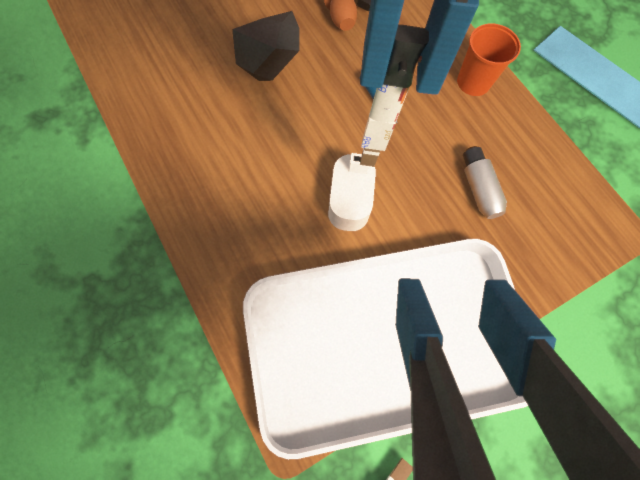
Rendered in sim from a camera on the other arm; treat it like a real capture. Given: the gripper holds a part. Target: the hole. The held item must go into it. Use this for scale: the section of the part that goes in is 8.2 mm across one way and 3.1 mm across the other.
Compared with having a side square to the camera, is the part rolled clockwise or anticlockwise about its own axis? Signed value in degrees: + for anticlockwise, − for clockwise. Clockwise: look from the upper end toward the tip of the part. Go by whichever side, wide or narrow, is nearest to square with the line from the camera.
11
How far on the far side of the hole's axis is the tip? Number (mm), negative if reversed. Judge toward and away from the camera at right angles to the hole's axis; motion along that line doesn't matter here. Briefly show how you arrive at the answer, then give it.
Tip at (367, 163), hole at (360, 159)
Gap along the axis ≈ 41.9 mm
Pushed straight in, it lands at (358, 196)
Its miss has a component of 36.5 px nearer to the camera
Scale that way ≈ 1.36 px/mm
Offset = 36.5 / 1.36 = 26.8 mm
So: -26.8
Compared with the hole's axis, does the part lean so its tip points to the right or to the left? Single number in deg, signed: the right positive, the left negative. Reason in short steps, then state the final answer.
Tip at (367, 163)
50 mm back along its center line: (386, 106)
If it were straight, that would be at (383, 105)
The difference has a component of 3.7 px to the right
At about 2.32 px/mm, that's 3.7 / 2.32 = 1.6 mm
Its upper end leans asin(1.6 / 50) = 2° that way, so its tip points to the left
So: -2
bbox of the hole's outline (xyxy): [353, 155, 367, 162]
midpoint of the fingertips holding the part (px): (400, 67)
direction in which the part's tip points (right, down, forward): [-0.06, 0.32, 0.94]
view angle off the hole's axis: 31°
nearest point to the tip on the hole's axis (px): (369, 121)
